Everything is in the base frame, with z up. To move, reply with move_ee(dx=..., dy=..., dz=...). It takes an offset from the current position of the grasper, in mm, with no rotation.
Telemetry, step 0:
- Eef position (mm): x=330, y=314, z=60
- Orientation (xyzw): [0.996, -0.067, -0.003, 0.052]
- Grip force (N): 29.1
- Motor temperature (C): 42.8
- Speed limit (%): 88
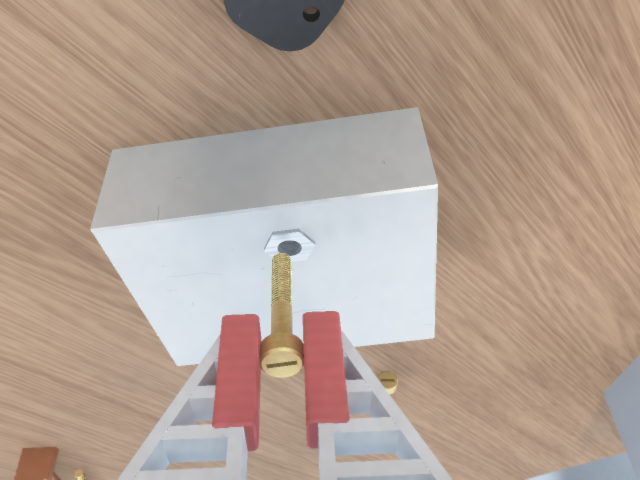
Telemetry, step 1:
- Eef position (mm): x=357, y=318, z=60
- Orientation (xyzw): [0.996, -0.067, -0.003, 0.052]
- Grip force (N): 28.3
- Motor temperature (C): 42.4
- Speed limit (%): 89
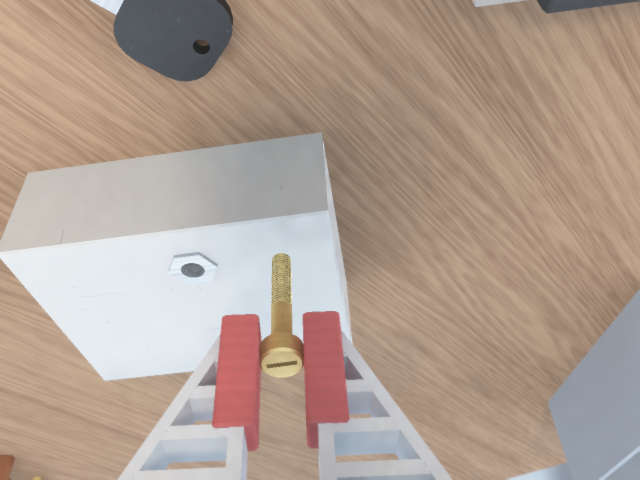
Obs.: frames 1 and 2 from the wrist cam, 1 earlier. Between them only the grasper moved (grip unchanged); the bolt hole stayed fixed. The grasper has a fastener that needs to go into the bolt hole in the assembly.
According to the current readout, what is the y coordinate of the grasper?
318
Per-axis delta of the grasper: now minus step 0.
x=27, y=4, z=0
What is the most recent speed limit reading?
89%
